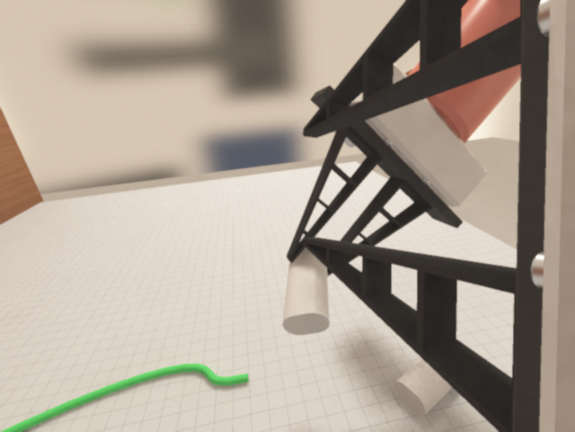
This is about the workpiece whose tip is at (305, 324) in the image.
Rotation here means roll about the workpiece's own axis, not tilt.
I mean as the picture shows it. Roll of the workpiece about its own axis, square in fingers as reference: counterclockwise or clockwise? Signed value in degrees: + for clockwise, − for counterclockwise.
+28
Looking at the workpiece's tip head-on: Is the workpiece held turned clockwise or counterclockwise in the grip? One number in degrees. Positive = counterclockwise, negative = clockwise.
-28
